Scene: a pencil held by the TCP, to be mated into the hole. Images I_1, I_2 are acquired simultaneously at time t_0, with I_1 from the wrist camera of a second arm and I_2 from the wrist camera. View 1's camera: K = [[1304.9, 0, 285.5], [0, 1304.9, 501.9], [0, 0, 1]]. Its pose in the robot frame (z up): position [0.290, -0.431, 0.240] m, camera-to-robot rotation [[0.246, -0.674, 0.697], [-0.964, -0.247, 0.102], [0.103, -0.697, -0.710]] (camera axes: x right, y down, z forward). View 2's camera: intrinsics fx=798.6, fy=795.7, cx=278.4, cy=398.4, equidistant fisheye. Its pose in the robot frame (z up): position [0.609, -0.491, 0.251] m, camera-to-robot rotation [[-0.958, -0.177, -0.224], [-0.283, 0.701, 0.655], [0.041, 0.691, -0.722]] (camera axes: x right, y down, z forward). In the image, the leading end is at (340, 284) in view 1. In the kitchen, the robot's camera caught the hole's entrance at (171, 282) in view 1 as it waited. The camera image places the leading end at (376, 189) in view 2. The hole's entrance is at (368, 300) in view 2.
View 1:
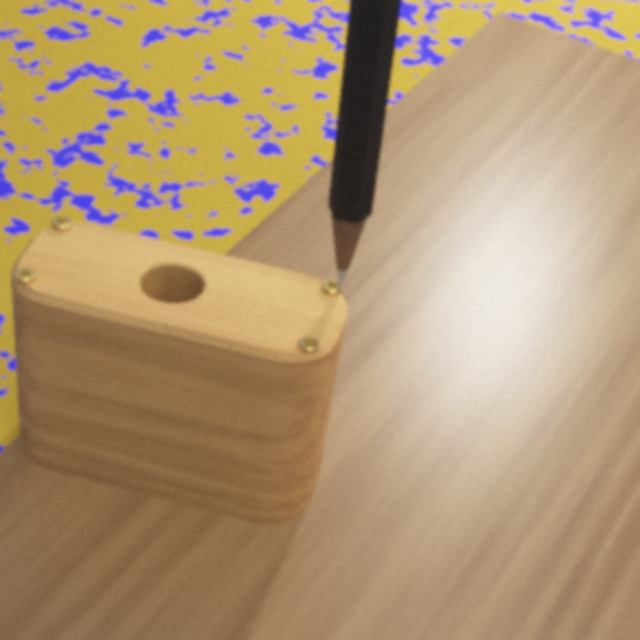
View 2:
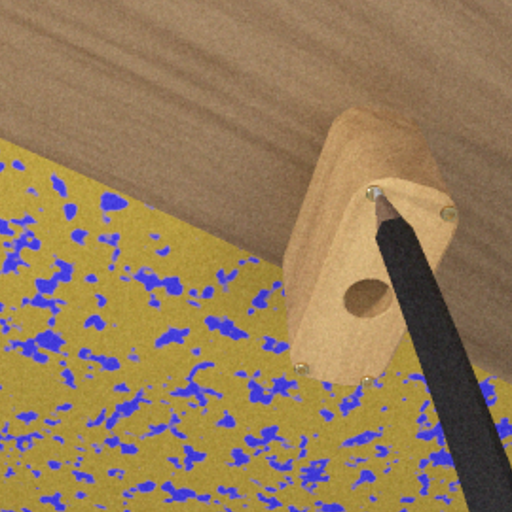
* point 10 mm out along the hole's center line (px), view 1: (173, 246)
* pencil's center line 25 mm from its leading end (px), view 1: (351, 199)
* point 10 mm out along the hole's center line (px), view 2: (372, 319)
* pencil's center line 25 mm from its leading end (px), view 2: (396, 239)
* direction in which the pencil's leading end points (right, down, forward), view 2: [-0.12, -0.72, 0.69]
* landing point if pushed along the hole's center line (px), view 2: (375, 186)
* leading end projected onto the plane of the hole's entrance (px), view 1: (339, 290)
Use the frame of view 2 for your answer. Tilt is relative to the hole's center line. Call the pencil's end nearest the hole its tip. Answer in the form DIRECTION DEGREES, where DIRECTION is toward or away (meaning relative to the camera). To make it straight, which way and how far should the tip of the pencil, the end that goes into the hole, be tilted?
away 4
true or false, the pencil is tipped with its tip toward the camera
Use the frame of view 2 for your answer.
true
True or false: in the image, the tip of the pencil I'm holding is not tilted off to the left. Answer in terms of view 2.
False
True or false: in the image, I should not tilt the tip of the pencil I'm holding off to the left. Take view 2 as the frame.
True
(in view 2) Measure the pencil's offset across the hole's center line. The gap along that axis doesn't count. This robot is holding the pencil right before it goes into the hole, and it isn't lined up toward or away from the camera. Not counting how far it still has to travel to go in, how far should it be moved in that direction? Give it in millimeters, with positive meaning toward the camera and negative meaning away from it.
-39 mm
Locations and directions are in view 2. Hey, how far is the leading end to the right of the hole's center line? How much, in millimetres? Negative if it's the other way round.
+10
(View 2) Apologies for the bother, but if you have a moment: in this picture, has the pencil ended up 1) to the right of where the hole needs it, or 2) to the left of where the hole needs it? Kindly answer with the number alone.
1
